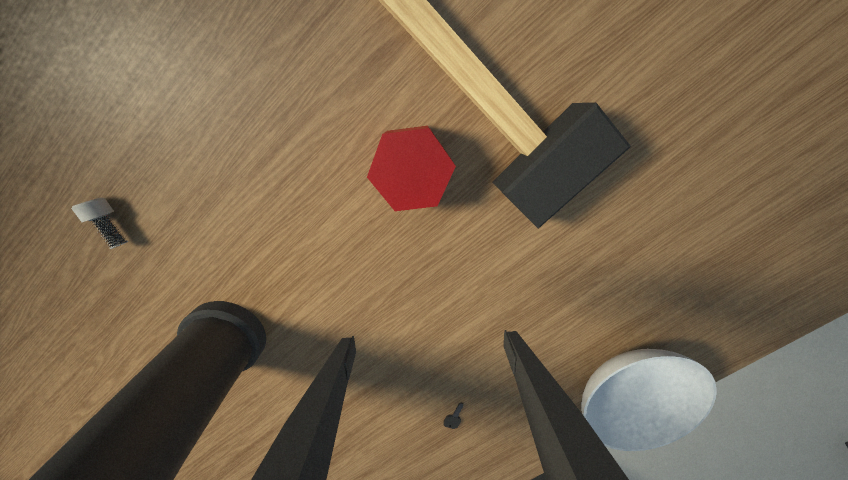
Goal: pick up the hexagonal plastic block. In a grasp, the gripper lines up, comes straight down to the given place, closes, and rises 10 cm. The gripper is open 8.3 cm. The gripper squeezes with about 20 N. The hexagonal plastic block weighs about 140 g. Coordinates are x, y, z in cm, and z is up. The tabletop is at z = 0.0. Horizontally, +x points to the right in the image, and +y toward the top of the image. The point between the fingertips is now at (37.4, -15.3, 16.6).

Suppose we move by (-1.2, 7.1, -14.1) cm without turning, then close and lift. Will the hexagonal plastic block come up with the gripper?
Yes.

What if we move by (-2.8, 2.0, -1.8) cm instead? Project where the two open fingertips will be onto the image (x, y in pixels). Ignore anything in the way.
(309, 296) and (451, 290)

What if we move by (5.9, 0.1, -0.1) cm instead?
(460, 340) and (608, 334)

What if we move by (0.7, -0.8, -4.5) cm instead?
(378, 309) and (497, 304)
